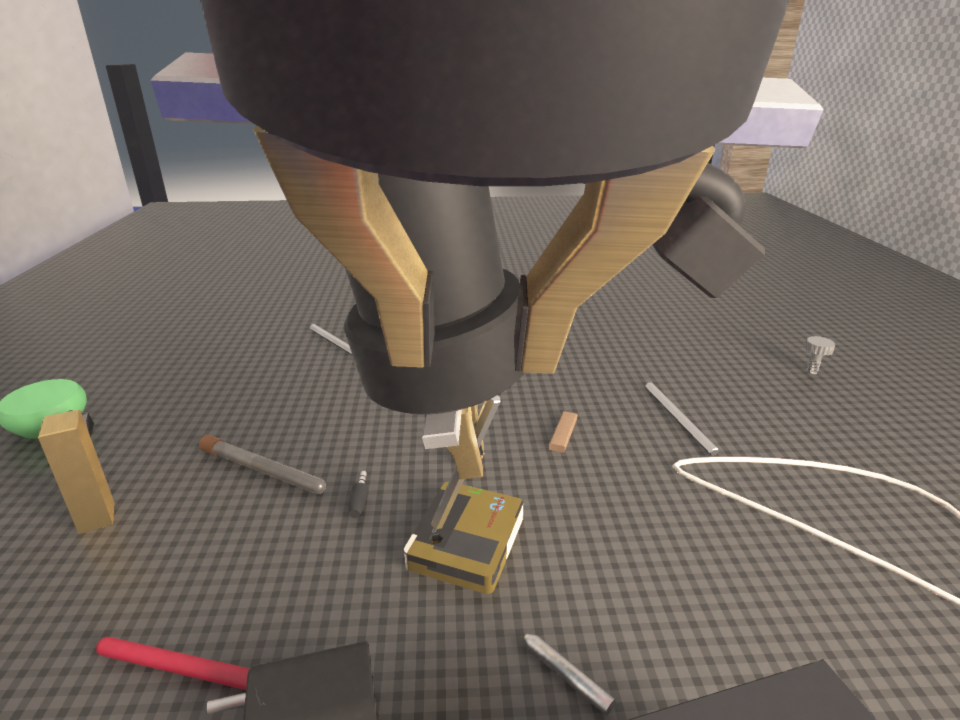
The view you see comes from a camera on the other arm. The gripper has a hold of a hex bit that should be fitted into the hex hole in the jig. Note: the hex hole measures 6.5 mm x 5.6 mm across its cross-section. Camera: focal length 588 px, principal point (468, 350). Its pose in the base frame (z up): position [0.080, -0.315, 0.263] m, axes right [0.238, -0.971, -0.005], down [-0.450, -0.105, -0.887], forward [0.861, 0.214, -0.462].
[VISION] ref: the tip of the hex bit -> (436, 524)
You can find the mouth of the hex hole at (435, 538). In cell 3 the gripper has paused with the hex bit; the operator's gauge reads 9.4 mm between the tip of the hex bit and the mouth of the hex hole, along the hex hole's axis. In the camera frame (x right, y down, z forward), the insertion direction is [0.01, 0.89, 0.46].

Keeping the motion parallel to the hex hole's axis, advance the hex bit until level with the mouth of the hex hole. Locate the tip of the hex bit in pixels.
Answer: (437, 538)
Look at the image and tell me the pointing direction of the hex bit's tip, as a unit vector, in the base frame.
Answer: [0.02, 0.34, -0.94]
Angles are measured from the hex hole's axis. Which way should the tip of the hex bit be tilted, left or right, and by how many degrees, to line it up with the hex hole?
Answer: Right, 18.2 degrees
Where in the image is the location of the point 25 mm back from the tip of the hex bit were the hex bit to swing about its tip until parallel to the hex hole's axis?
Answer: (435, 484)
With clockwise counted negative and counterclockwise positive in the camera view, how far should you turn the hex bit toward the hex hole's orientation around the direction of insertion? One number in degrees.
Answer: -17.9°
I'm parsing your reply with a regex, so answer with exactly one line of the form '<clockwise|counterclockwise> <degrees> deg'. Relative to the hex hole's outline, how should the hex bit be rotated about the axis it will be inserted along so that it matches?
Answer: clockwise 17.9 deg
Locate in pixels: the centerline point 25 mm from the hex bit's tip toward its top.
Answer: (452, 490)
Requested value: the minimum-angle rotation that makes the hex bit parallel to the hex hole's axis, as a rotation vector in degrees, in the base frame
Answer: [-20, 1, 0]
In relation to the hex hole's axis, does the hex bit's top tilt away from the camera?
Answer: no
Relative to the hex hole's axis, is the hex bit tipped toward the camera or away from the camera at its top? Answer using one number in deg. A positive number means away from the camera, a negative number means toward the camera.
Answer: -7.8
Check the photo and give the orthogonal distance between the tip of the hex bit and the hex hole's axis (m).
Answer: 0.001
